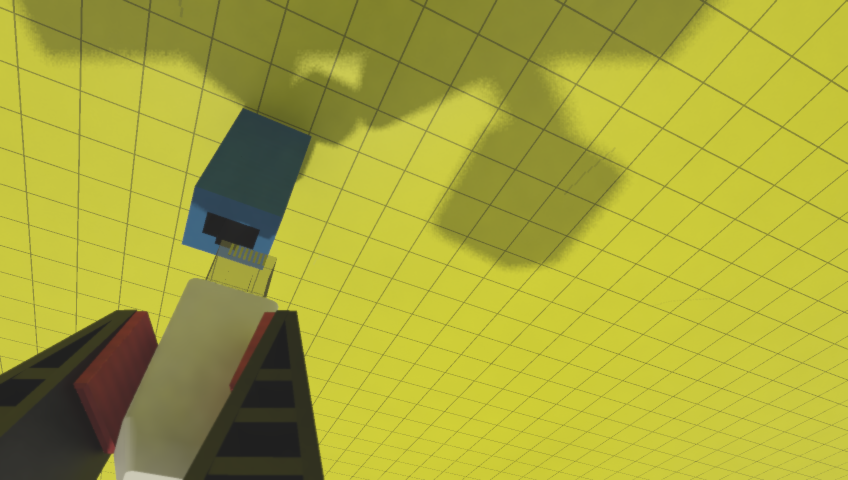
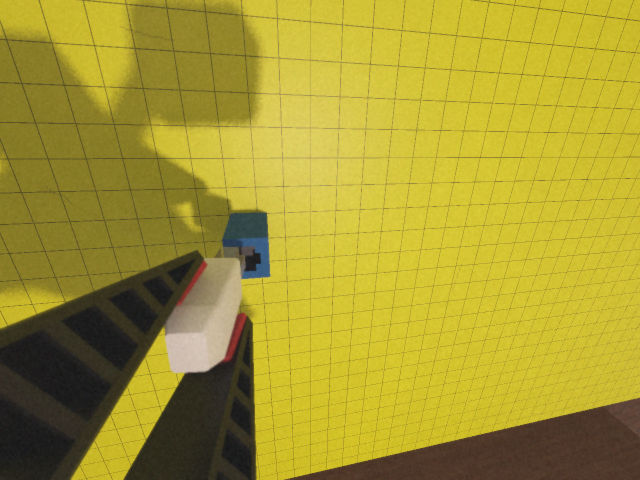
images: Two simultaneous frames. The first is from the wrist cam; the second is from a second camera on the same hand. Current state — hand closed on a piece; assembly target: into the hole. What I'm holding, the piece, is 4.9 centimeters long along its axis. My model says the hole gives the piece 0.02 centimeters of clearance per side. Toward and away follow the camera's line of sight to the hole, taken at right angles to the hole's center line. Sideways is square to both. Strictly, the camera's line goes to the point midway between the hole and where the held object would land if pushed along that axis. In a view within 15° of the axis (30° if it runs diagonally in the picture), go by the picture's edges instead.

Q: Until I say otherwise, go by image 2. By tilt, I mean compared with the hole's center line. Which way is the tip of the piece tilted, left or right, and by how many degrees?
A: Right, 5 degrees

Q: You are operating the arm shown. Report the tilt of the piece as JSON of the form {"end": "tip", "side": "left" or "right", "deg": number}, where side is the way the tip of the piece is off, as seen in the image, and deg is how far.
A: {"end": "tip", "side": "right", "deg": 5}

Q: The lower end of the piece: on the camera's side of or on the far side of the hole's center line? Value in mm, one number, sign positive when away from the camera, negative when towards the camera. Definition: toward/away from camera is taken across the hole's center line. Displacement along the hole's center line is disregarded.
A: -4.4

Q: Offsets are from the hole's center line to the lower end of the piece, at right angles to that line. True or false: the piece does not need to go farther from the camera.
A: False

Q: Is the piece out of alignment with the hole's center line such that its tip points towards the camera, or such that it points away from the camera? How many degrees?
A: away, 1 degree

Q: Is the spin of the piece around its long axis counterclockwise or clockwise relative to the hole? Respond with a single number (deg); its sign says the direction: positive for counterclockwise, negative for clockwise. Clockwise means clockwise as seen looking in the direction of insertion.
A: -1

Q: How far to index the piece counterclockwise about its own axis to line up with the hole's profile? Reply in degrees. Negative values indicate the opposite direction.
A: 1
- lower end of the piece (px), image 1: (246, 259)
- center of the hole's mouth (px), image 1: (231, 231)
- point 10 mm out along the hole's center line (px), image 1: (217, 260)
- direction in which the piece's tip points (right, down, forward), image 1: [-0.06, -0.61, 0.79]
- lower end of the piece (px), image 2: (230, 260)
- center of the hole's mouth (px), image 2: (247, 259)
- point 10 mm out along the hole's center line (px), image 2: (246, 270)
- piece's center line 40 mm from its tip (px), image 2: (200, 326)
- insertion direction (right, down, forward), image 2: [-0.21, -0.38, 0.90]
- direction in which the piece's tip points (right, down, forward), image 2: [-0.12, -0.35, 0.93]
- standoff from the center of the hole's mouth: 11.8 mm
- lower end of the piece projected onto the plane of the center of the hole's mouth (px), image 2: (233, 248)
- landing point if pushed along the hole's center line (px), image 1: (260, 224)

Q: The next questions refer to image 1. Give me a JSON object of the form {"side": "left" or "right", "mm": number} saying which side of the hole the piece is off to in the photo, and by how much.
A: {"side": "right", "mm": 5.3}

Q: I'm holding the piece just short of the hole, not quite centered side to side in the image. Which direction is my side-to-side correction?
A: Leftward.
